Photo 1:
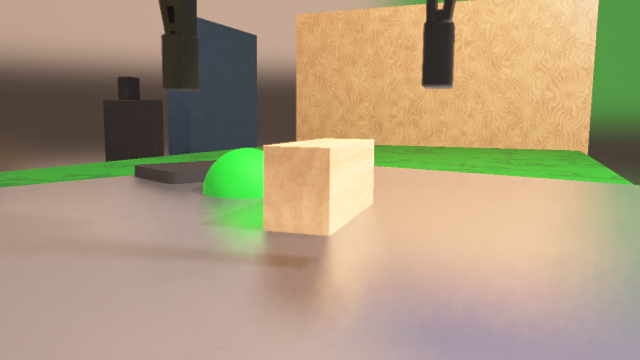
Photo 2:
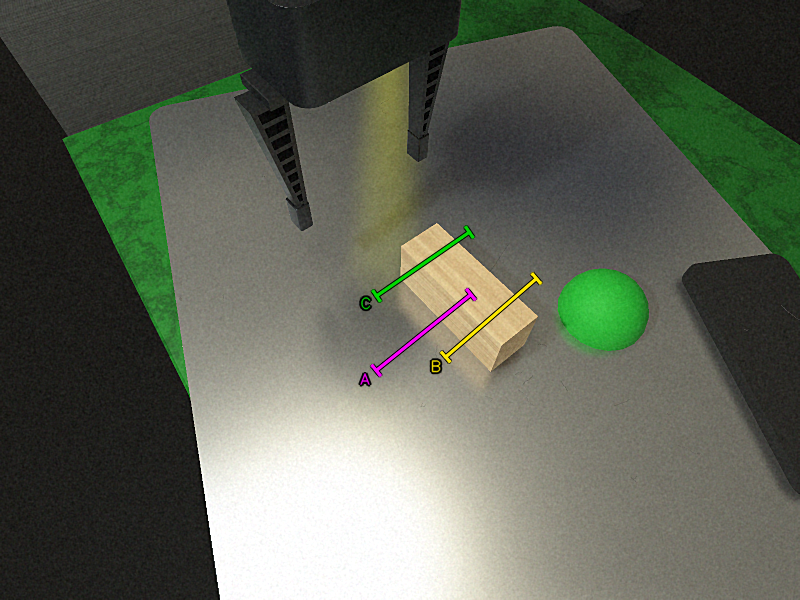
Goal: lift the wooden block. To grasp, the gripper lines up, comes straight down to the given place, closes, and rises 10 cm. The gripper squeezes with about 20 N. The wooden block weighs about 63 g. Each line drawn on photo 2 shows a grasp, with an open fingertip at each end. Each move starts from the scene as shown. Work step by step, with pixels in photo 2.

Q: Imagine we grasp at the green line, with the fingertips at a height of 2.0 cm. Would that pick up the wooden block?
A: Open fingertips: (376, 295) and (469, 232)
Way in: clear.
The fingers overlap it by 1.8 cm from their tips.
Width at the pads: 3.0 cm
Once gripped, the pads press on it head-on.
Weight: about 63 g
Center of mass: (463, 295), 3.5 cm horizontally from the middle of where it's gripped
The pads can hold that.
Answer: Yes

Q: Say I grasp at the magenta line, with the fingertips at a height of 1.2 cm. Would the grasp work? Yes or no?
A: Open fingertips: (376, 370) and (470, 294)
Way in: a finger hits the wooden block at (484, 277).
Answer: No
